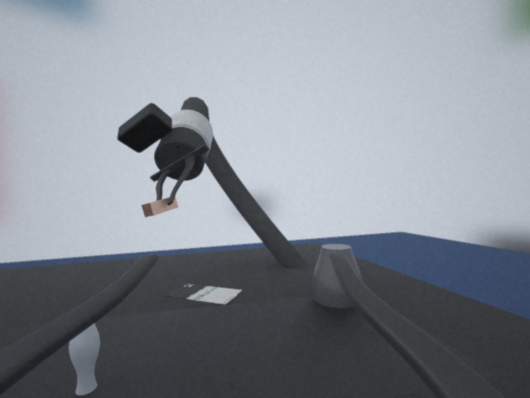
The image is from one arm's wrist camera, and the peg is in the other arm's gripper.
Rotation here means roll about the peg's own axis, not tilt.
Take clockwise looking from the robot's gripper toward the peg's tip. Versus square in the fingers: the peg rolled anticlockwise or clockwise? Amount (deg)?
Anticlockwise, 13°
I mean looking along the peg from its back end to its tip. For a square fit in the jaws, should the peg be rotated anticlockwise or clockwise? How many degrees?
Clockwise, 13°
